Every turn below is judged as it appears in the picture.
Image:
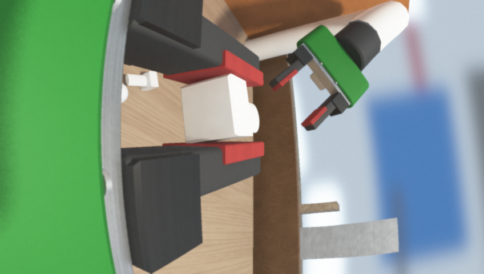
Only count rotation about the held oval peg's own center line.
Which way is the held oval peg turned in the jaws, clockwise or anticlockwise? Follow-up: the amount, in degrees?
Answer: Anticlockwise, 8°
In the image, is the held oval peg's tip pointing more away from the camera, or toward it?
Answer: Away
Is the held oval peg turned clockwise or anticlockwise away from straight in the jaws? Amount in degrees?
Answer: Anticlockwise, 8°
